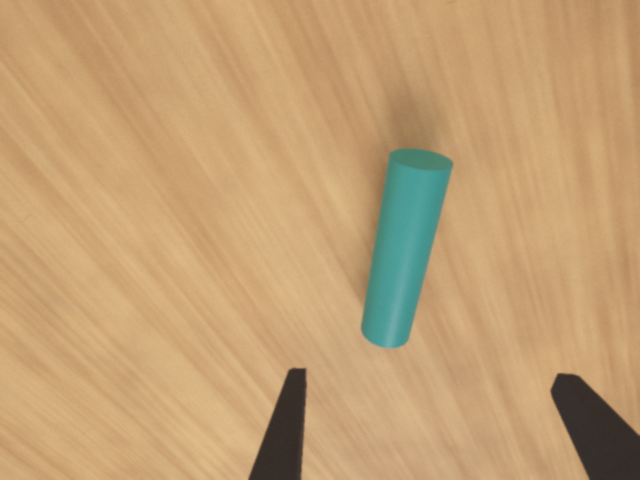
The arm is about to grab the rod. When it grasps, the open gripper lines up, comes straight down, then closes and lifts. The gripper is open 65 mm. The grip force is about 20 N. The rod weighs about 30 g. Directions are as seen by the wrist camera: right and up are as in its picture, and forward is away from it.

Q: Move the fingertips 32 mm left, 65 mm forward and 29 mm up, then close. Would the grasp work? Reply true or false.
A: false

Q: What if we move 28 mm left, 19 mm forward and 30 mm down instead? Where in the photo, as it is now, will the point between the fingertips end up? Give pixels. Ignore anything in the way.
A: [323, 455]
